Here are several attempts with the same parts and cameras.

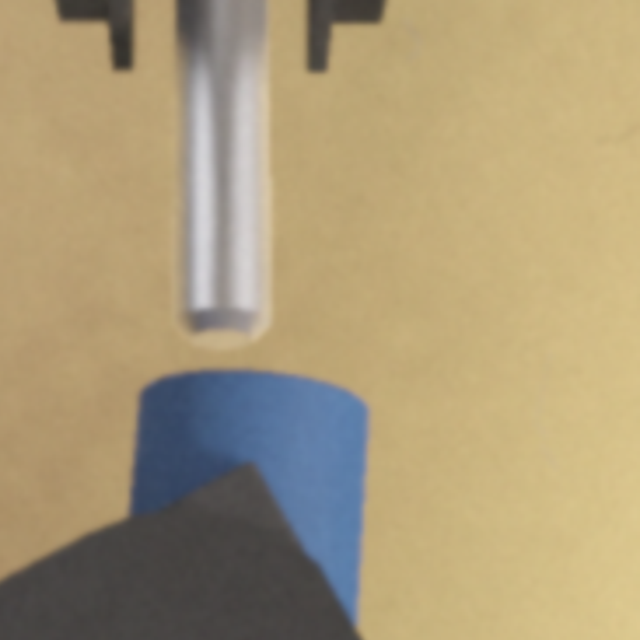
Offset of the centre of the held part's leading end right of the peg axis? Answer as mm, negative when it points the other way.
+2.1
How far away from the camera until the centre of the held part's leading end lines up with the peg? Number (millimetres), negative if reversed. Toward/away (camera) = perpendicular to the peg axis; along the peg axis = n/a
+1.8
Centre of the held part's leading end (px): (254, 400)
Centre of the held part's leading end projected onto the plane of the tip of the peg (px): (254, 331)
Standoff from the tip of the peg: 4.6 mm

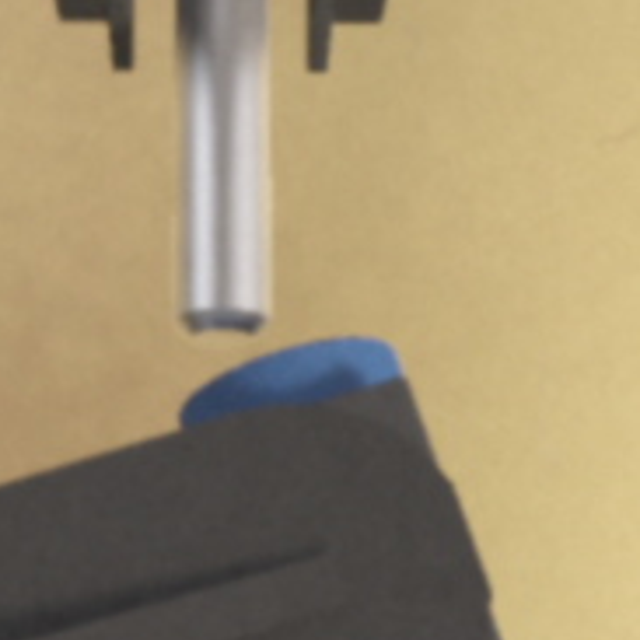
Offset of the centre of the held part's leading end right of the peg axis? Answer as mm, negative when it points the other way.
+4.2
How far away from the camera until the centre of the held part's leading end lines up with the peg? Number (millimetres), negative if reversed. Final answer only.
+0.2
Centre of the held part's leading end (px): (285, 383)
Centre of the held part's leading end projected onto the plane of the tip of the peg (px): (285, 338)
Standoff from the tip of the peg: 3.1 mm

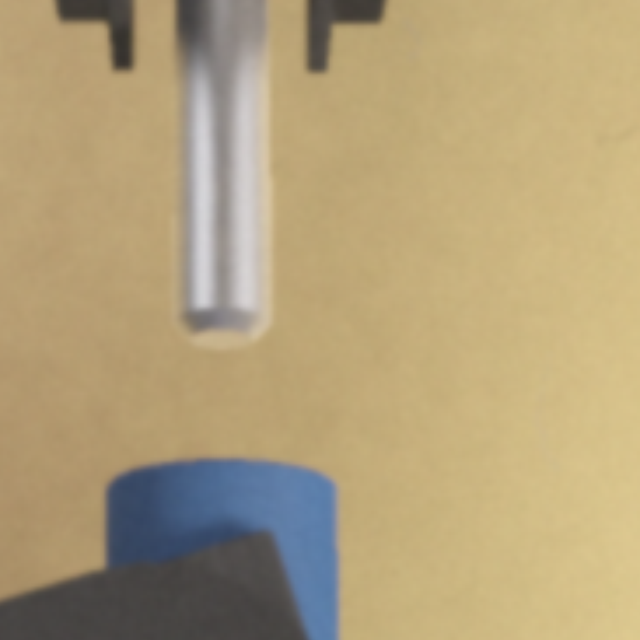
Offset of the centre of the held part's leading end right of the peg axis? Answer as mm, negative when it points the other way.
0.0
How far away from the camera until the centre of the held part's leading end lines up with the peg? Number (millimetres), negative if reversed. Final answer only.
0.0
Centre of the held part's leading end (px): (221, 485)
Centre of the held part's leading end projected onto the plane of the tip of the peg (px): (221, 339)
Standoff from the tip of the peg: 9.8 mm

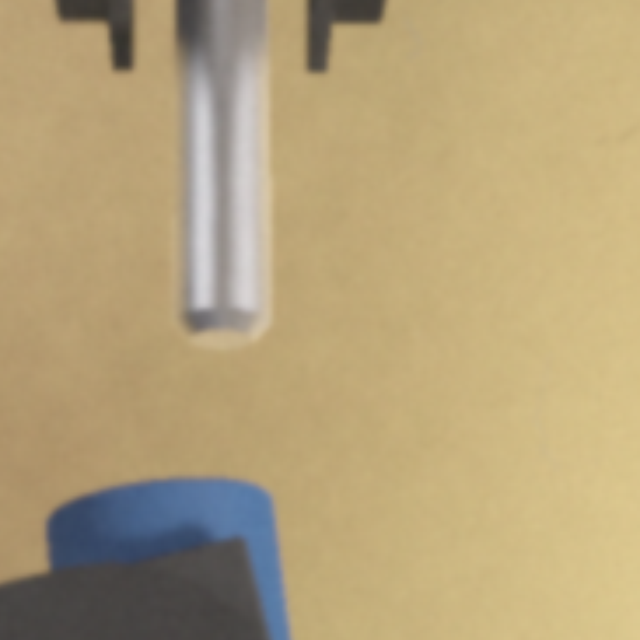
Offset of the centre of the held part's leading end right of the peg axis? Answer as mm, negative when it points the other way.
-4.0
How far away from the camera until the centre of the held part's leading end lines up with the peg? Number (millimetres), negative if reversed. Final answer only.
-1.7
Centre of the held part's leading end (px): (158, 508)
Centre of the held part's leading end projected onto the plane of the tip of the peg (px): (160, 346)
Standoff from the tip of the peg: 11.0 mm

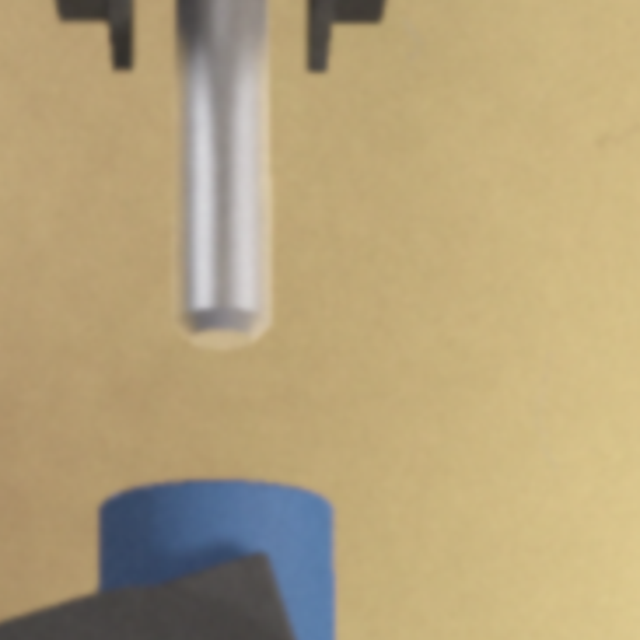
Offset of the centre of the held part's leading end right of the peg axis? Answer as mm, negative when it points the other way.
-0.3
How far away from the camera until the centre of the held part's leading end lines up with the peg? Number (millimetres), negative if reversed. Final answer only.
+1.7
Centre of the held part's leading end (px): (216, 505)
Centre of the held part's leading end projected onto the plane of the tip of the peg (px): (216, 332)
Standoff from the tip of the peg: 11.5 mm
